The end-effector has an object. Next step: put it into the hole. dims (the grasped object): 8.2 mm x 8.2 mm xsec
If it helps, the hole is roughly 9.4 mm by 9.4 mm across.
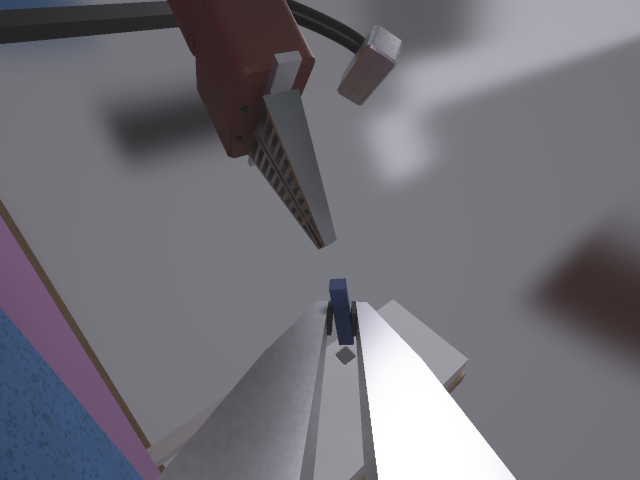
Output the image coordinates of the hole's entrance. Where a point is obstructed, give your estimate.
(345, 355)
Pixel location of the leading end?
(346, 339)
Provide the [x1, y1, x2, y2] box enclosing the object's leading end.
[338, 332, 353, 345]
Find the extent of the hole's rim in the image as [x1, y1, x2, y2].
[334, 345, 356, 365]
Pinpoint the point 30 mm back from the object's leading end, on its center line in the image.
(339, 298)
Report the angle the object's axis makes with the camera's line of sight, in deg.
41°
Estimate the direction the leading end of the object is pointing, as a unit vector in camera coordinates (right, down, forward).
[0.15, 0.84, 0.52]
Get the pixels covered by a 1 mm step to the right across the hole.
1.6
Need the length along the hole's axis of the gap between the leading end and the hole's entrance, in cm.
2.3 cm
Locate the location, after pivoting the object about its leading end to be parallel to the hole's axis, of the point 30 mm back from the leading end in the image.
(347, 304)
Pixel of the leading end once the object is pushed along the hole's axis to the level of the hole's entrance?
(345, 360)
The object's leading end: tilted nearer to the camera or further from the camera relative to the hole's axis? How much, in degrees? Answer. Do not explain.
Nearer, 7°
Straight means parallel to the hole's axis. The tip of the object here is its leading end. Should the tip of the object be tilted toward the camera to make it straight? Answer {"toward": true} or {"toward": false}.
{"toward": false}
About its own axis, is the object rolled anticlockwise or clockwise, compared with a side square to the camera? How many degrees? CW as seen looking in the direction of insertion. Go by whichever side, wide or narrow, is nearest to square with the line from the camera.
Clockwise, 8°
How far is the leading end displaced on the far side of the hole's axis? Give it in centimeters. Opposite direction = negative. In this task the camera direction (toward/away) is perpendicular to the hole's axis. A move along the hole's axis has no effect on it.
-0.3
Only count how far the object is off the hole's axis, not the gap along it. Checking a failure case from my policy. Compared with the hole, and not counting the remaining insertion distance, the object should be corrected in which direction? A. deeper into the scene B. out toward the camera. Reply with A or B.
A
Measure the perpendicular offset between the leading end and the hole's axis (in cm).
0.3 cm
